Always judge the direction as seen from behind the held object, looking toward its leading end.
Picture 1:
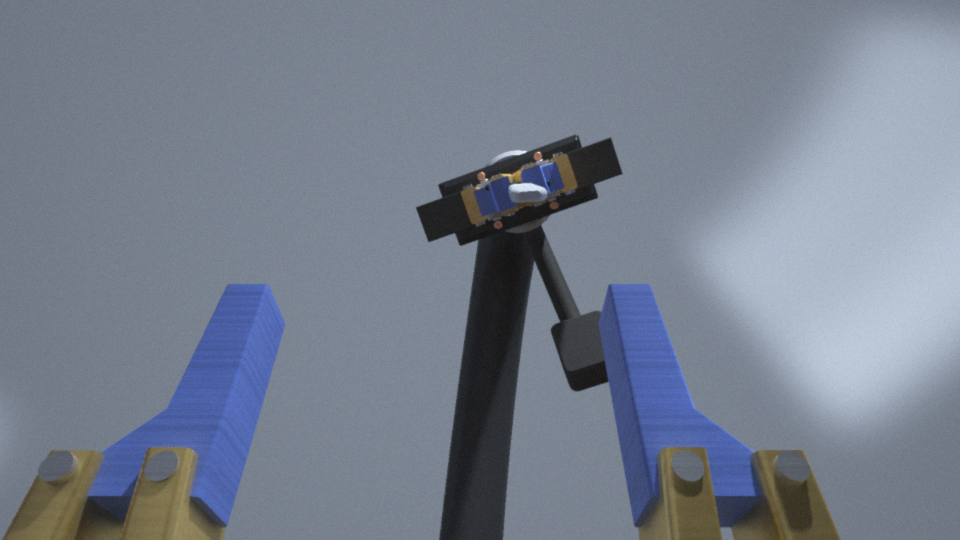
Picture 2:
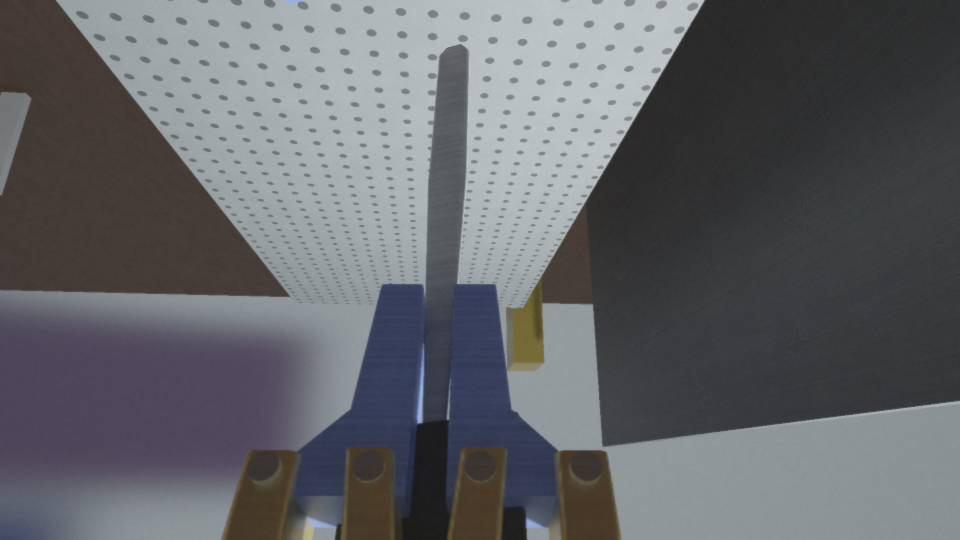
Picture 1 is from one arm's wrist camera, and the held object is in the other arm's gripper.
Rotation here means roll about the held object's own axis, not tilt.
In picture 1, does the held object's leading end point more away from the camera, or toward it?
toward
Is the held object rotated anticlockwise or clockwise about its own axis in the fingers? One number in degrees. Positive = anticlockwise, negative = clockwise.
16
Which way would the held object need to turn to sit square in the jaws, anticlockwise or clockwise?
clockwise
